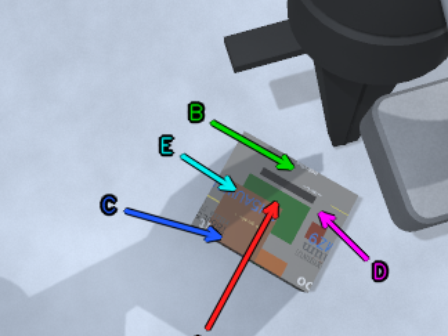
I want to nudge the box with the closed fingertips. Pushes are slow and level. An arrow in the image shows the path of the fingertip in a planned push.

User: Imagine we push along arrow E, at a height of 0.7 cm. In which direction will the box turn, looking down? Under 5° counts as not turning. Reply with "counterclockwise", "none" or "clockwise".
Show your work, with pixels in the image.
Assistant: The push goes from (183, 156) to (233, 188).
In the image, it goes mostly right.
The center of mass is at (272, 212).
The push's line passes through the center of mass.
Pushing right, through the center of mass, slides it with almost no turn.
Answer: none
